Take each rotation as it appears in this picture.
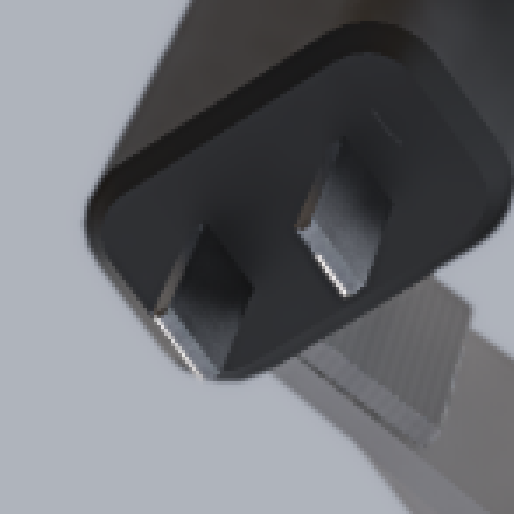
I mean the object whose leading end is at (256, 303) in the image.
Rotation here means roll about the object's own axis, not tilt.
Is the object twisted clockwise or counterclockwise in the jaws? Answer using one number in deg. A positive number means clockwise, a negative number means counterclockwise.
16.8
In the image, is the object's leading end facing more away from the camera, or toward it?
Toward
